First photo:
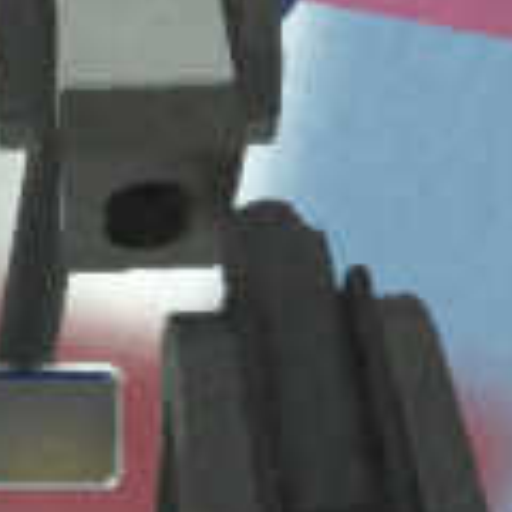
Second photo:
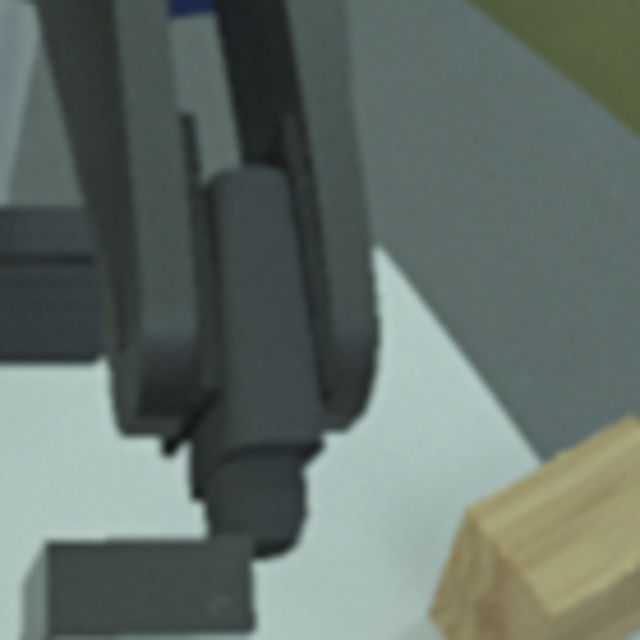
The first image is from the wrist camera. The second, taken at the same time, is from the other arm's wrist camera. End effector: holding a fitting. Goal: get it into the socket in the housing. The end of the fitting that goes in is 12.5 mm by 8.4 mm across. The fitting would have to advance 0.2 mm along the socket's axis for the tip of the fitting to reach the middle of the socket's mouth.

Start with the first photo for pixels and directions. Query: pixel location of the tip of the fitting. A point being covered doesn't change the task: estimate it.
[259, 225]
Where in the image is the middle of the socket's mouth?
[148, 217]
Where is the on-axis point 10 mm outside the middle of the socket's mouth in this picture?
[156, 303]
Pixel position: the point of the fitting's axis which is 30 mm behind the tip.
[307, 498]
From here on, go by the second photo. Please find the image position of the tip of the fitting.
[257, 552]
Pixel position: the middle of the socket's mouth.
[127, 563]
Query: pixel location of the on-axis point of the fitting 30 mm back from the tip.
[235, 251]
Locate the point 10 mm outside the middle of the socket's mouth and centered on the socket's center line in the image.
[123, 458]
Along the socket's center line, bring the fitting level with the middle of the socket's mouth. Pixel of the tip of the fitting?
[257, 554]
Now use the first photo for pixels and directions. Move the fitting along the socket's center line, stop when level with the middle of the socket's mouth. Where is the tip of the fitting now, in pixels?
[258, 223]
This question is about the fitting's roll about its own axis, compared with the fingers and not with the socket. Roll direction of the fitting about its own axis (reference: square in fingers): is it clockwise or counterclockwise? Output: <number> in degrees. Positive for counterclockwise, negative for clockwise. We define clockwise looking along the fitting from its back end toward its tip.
0
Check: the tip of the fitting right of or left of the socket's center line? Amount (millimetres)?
right, 10.9 mm
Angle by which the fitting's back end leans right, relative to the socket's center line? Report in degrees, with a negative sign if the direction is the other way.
1
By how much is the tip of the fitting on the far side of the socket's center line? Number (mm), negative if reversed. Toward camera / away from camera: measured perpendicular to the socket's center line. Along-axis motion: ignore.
4.2
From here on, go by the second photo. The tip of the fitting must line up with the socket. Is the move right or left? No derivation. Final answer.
left
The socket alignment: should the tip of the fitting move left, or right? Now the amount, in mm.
left, 11.7 mm
